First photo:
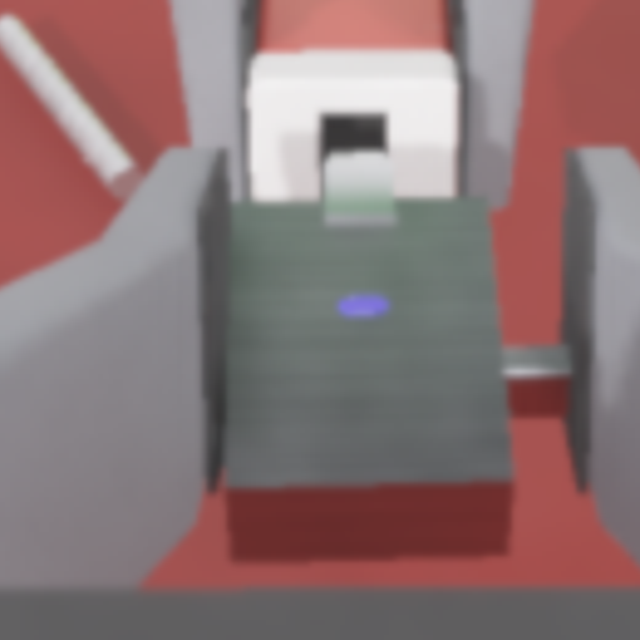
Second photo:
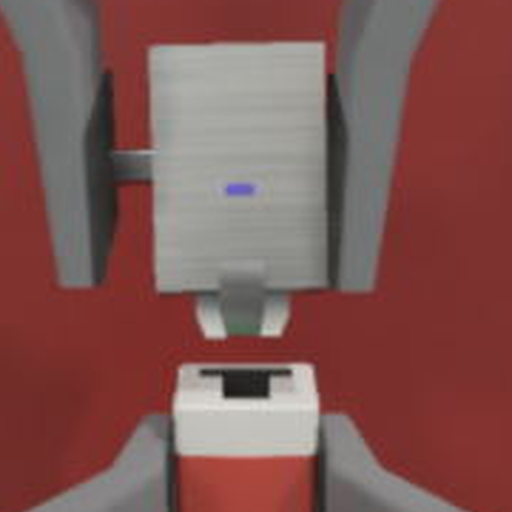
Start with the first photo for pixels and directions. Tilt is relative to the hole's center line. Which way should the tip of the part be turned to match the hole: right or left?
Right

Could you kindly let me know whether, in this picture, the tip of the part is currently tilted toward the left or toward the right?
The tip is tilted toward the left.

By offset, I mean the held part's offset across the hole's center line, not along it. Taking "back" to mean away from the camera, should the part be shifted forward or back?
back

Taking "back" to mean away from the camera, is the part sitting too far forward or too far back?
too far forward

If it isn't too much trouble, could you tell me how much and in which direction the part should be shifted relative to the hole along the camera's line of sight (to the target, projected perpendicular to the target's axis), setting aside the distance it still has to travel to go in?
1.7 mm away from the camera

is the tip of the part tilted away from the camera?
no
